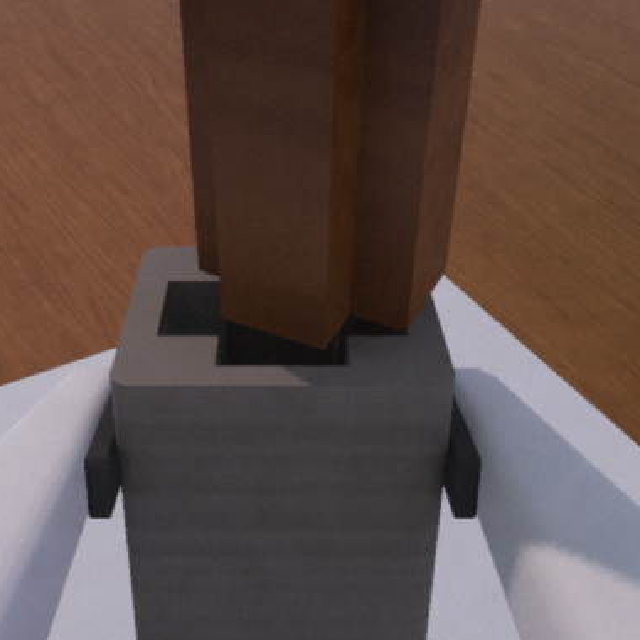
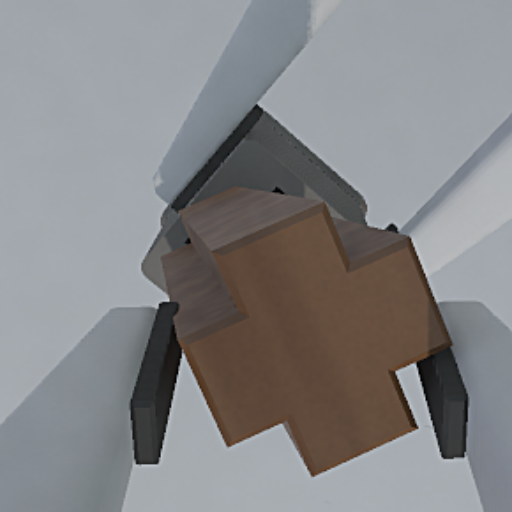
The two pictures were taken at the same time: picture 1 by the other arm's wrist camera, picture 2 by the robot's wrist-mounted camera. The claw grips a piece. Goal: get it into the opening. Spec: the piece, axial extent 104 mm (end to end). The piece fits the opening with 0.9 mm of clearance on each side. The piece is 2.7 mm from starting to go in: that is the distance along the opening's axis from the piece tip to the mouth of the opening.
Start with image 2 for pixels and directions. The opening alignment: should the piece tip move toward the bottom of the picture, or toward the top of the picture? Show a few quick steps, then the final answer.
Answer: Tip at [232, 258], opening at [259, 260]
Gap along the axis ≈ 2.7 mm
Pushed straight in, it lands at [233, 255]
Its miss has a component of 5.1 px toward the top of the picture
Scale that way ≈ 4.92 px/mm
Offset = 5.1 / 4.92 = 1.0 mm
So: Down

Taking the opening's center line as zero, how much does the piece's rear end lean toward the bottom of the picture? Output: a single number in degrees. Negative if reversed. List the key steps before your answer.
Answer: Tip at [232, 258]
50 mm back along its center line: [260, 285]
If it were straight, that would be at [216, 333]
The difference has a component of 45.8 px toward the top of the picture
At about 6.4 px/mm, that's 45.8 / 6.4 = 7.2 mm
Its rear end leans asin(7.2 / 50) = 8° that way, so its tip points toward the bottom of the picture
So: -8

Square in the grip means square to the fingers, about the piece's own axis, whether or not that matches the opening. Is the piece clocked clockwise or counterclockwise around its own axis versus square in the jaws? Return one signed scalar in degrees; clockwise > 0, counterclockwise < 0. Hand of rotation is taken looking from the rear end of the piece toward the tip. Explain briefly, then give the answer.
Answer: Across its tip, its midline runs from [176, 282] to [287, 234]
Square in the fingers, that would run from [171, 260] to [292, 256]
So it's rolled about 22° counterclockwise
So: -22

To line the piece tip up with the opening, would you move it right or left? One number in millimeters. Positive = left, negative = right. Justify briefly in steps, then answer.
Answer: Tip at [232, 258], opening at [259, 260]
Gap along the axis ≈ 2.7 mm
Pushed straight in, it lands at [233, 255]
Its miss has a component of 25.9 px left
Scale that way ≈ 5.04 px/mm
Offset = 25.9 / 5.04 = 5.1 mm
So: -5.1

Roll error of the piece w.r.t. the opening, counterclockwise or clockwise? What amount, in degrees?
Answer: Clockwise, 27°

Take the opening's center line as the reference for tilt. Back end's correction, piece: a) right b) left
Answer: b

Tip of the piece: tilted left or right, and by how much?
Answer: Left by 8°

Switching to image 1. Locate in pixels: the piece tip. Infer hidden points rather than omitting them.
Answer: [321, 275]

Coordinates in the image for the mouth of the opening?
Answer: [281, 307]

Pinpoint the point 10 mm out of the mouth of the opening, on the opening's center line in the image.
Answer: [282, 223]

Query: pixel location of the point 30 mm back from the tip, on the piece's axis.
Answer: [329, 14]

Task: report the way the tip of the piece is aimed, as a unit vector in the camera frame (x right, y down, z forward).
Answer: [0.01, 0.73, 0.68]

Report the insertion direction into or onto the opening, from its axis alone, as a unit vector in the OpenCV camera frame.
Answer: [0.00, 0.85, 0.53]

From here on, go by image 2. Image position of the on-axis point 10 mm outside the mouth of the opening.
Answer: [257, 272]

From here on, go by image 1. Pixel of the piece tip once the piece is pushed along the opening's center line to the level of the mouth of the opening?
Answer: [321, 297]
